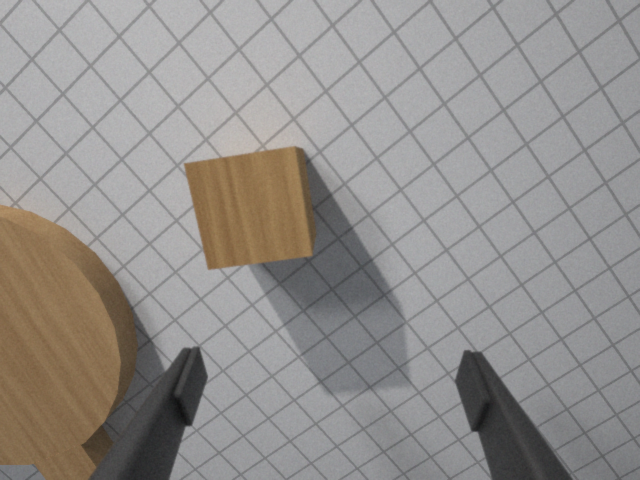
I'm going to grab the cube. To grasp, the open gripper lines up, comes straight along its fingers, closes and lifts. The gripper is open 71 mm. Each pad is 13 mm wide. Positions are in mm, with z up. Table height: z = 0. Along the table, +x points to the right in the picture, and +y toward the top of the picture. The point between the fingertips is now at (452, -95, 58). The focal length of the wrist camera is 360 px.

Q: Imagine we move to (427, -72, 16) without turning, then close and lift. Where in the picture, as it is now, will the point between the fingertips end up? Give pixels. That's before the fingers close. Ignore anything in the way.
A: (264, 245)

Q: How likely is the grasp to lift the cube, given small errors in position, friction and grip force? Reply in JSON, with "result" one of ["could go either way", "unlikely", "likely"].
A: {"result": "likely"}

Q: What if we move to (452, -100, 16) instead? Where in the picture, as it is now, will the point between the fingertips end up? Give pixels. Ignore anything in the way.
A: (330, 315)

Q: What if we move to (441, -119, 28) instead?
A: (300, 375)

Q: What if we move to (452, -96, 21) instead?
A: (330, 312)
